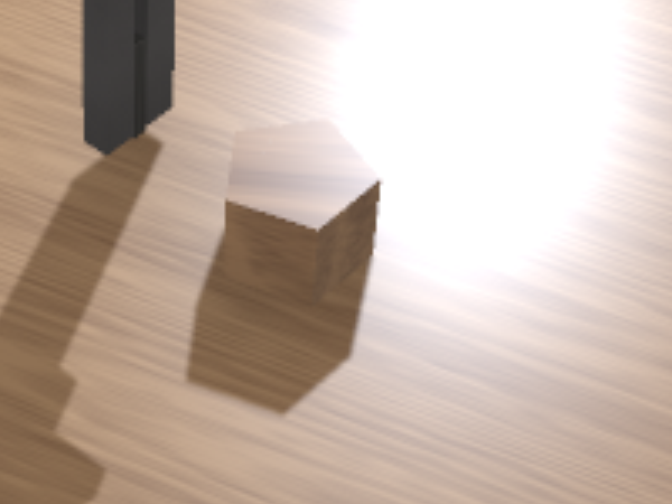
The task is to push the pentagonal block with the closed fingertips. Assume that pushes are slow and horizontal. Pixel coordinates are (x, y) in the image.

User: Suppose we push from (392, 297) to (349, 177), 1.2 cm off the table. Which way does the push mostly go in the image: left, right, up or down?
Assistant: up

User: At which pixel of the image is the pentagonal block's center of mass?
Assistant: (294, 210)

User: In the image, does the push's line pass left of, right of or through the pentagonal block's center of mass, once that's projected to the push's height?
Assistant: Right of it

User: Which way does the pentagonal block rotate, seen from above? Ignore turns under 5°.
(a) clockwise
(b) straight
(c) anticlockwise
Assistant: c
